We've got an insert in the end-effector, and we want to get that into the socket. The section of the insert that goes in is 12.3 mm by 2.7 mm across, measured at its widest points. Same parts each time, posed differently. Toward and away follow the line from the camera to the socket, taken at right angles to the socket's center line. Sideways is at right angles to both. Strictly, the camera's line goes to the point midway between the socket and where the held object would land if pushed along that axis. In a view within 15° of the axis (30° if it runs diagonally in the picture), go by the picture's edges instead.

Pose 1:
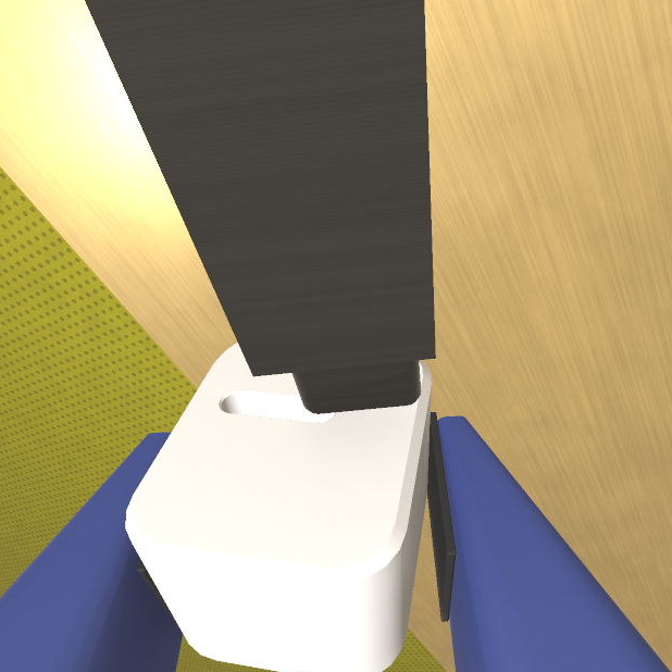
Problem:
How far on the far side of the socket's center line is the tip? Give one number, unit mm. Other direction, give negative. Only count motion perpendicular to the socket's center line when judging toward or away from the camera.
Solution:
-3.0

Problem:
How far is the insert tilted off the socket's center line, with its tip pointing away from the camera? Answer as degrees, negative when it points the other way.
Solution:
+10.6

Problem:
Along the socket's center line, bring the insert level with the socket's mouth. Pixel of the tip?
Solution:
[363, 413]

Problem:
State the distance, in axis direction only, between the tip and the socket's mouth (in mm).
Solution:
2.0 mm

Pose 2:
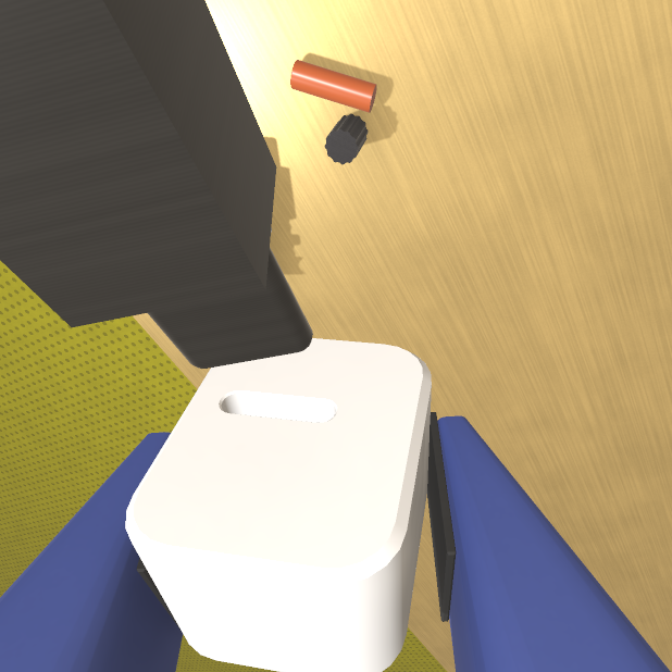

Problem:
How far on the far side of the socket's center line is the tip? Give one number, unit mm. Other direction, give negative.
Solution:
-2.3

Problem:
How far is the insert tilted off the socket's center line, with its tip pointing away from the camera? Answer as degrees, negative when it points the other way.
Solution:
+11.3

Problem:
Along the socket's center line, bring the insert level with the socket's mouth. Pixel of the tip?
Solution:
[269, 423]

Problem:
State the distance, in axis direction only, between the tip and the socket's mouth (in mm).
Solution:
9.8 mm

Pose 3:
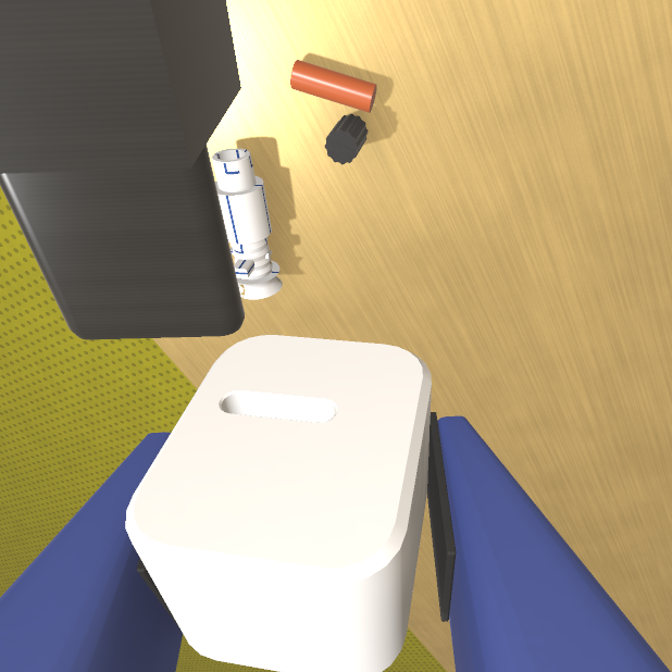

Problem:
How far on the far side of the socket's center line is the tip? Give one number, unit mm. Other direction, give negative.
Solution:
-10.0

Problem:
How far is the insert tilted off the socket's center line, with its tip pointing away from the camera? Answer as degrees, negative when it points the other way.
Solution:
0.0

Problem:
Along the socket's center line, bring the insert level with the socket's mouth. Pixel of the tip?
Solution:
[219, 496]

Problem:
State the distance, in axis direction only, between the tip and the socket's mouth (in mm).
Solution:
19.3 mm

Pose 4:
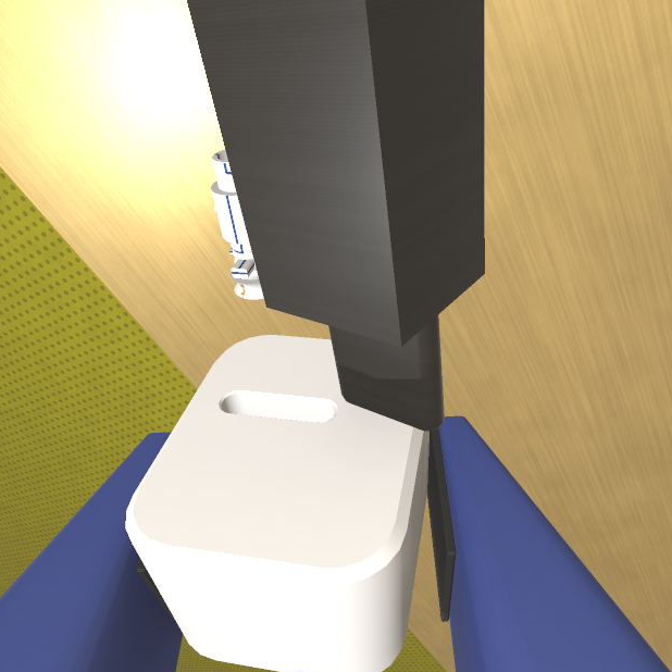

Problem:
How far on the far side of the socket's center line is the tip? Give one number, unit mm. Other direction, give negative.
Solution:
-4.4

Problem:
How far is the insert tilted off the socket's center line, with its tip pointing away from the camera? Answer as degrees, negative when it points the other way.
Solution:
-5.7

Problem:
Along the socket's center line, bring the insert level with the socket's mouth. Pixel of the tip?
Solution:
[391, 421]

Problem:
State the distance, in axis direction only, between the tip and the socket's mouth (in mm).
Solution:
1.8 mm

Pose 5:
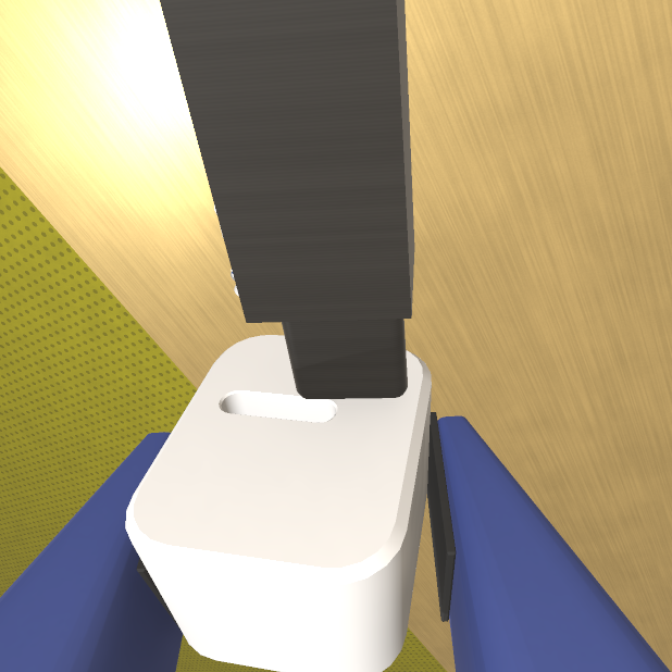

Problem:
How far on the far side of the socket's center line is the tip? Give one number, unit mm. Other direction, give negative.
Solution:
+0.2

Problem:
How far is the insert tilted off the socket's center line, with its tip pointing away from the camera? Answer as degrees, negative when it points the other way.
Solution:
-2.4

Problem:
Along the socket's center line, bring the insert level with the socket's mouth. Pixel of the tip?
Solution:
[352, 393]

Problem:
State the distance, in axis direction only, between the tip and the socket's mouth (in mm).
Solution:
0.4 mm
